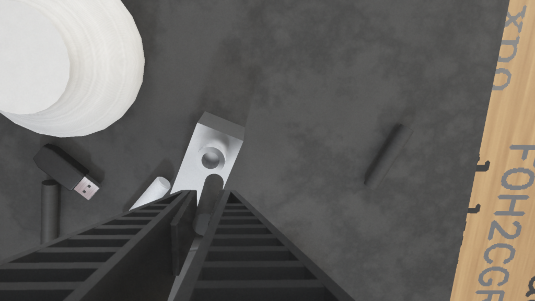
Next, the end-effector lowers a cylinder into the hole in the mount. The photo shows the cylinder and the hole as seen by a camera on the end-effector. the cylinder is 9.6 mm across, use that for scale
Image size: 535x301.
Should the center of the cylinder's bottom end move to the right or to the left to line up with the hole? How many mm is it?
Left, 5.5 mm

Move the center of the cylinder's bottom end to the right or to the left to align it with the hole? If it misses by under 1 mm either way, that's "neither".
Left

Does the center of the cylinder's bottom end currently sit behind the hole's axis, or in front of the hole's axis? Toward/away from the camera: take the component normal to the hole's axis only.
Behind

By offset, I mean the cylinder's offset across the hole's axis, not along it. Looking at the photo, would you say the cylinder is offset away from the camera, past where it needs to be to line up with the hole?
Yes

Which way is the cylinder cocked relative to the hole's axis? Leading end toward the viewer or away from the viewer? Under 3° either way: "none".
none

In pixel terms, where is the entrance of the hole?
(210, 160)

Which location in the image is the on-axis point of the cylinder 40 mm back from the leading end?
(206, 218)

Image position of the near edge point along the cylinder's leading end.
(217, 174)

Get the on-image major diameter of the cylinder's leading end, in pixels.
19 px

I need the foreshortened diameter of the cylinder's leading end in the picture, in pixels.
17 px

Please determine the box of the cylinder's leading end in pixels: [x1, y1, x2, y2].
[204, 173, 223, 191]

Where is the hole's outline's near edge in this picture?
(212, 152)

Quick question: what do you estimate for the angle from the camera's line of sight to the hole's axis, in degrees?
20°

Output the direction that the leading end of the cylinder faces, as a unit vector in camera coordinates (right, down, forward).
[-0.06, -0.28, 0.96]

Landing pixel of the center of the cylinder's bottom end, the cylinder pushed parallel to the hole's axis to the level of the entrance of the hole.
(217, 170)

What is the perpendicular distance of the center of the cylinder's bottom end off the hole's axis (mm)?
6.8 mm

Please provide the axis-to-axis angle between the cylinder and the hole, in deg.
2°
